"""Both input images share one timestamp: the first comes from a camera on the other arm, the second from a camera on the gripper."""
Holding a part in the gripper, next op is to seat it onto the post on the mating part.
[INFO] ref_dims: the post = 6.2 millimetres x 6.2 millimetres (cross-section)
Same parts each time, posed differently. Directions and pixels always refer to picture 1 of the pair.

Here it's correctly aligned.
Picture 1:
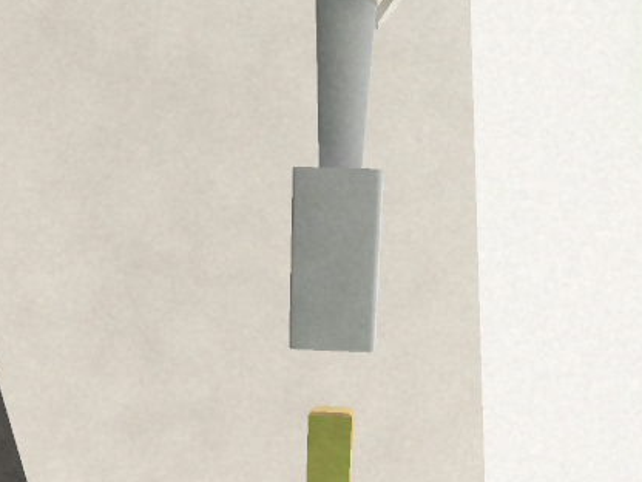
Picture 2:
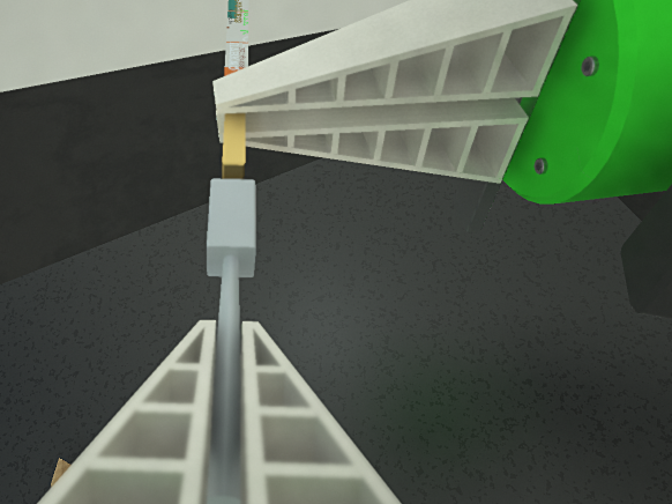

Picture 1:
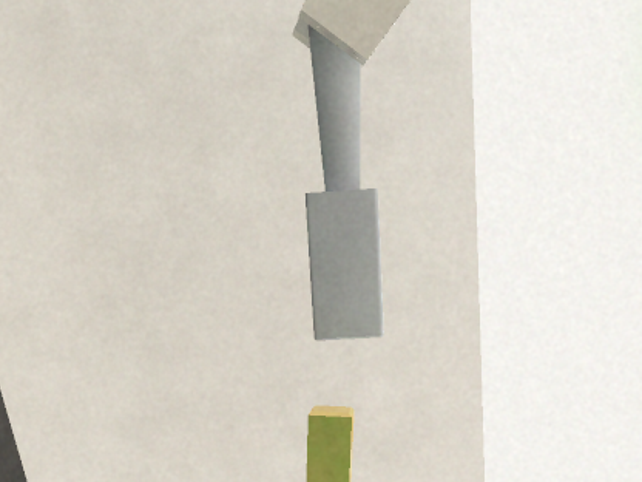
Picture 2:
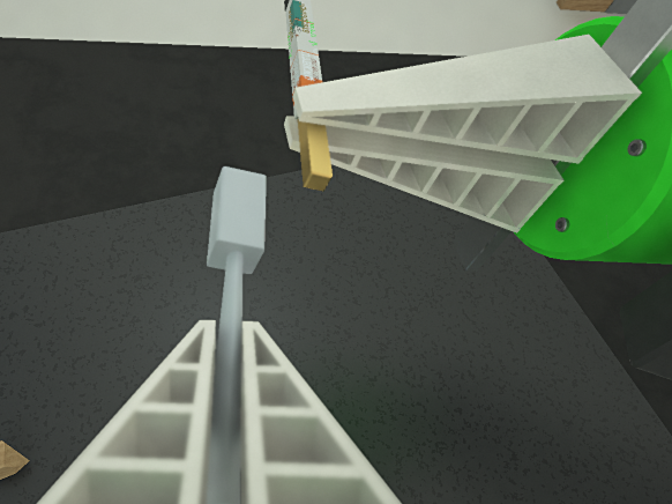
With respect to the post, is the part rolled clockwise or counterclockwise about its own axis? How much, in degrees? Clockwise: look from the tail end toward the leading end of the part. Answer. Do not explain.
counterclockwise, 1 deg
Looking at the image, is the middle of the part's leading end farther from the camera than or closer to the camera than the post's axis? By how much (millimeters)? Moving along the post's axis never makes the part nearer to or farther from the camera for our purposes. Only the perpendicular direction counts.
farther, 22.6 mm
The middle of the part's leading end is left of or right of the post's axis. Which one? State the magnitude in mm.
right, 2.4 mm
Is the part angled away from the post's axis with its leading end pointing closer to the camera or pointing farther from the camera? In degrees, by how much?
closer, 1 deg
